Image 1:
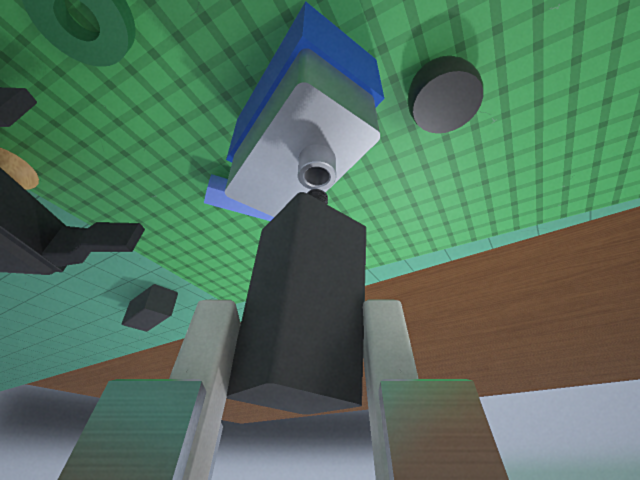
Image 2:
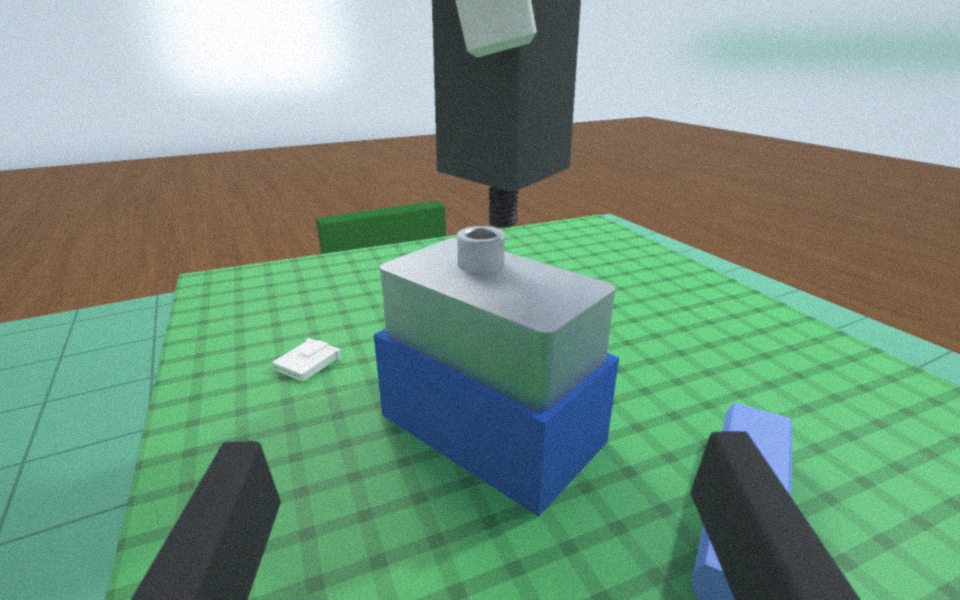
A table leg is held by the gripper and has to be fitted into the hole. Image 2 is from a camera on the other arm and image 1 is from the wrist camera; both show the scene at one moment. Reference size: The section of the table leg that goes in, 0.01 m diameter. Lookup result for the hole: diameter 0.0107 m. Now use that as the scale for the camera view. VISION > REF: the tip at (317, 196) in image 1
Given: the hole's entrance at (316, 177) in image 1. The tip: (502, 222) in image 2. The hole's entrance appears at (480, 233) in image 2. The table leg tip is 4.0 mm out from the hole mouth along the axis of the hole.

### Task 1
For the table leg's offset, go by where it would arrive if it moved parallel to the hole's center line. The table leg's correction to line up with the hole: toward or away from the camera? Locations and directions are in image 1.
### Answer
Toward

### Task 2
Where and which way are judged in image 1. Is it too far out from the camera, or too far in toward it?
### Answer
Too far out from the camera, 7.4 mm.

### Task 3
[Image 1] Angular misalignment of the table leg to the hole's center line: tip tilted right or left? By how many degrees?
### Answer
Right, 5°

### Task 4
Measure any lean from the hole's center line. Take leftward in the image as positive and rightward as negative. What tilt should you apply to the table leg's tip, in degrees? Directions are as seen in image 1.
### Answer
5°

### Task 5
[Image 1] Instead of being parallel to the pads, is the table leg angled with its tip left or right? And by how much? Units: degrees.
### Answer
Right, 5°

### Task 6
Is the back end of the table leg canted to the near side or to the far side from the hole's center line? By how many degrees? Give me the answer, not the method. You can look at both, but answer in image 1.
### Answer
0°
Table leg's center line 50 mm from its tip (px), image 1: (303, 301)
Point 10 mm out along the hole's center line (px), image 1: (316, 194)
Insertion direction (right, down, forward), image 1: [0.00, -0.80, 0.60]
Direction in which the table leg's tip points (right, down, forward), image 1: [0.08, -0.80, 0.60]
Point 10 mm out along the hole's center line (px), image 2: (480, 205)
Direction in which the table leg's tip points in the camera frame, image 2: [0.01, 0.85, 0.52]
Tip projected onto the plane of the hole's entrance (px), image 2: (502, 234)
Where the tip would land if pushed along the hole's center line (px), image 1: (317, 189)
